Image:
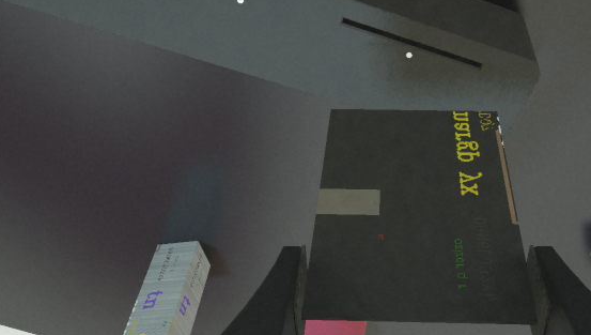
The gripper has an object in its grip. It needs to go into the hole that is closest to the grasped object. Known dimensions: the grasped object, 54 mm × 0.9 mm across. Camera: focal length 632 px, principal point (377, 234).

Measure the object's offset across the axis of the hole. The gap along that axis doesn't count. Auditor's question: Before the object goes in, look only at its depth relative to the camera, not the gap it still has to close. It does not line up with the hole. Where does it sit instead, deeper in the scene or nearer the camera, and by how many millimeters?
Deeper in the scene, 1.2 mm
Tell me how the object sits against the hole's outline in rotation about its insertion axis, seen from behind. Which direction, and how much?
Counterclockwise, 19 degrees
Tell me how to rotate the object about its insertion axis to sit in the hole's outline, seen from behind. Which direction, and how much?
Clockwise, 19 degrees
